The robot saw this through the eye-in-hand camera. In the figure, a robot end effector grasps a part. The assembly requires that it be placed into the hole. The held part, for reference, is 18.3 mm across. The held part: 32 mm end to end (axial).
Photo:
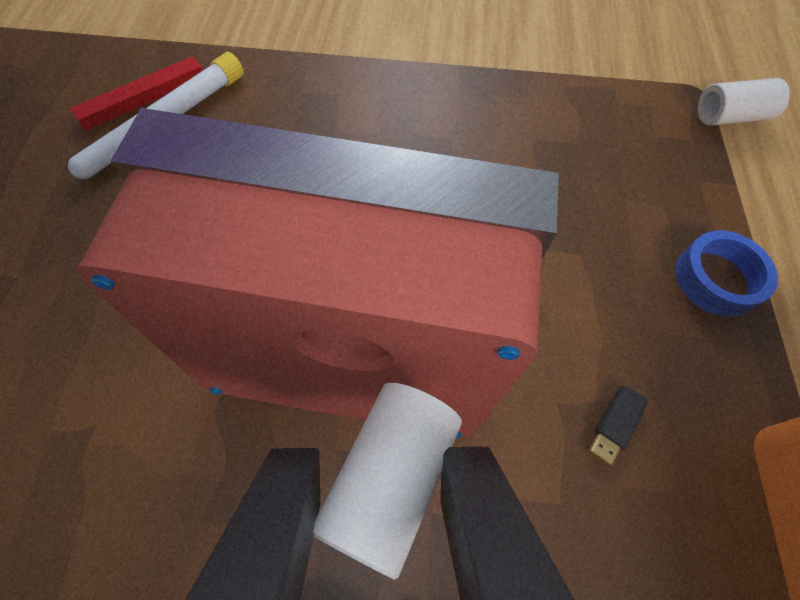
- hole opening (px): (342, 352)
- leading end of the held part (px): (421, 405)
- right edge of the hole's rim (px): (385, 360)
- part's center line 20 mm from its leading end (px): (379, 496)
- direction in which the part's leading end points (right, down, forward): [0.42, -0.79, 0.44]
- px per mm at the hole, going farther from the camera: 1.5
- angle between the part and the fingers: 56°
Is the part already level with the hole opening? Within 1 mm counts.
no
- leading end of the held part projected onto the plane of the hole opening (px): (427, 365)
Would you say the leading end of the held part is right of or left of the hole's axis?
right
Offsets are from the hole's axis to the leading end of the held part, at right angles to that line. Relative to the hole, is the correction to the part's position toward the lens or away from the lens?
Away from the lens
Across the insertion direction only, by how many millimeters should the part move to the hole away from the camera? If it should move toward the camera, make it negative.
+2 mm
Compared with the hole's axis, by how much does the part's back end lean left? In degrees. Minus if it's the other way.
15
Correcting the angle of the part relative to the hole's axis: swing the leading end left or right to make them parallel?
left
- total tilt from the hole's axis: 15°
